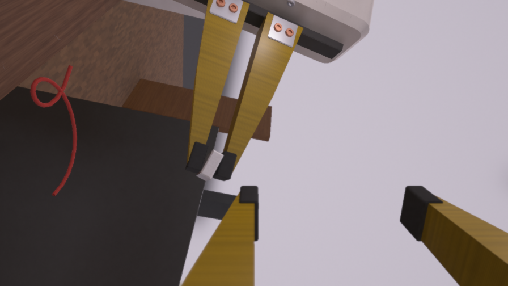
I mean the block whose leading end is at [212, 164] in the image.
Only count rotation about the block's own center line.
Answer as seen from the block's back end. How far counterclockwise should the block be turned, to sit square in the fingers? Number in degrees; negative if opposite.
-12
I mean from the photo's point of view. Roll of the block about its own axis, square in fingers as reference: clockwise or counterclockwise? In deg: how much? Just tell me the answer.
clockwise, 12°
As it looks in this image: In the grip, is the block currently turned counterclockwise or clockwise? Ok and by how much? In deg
clockwise, 12°
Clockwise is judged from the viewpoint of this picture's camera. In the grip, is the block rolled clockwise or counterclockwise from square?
clockwise
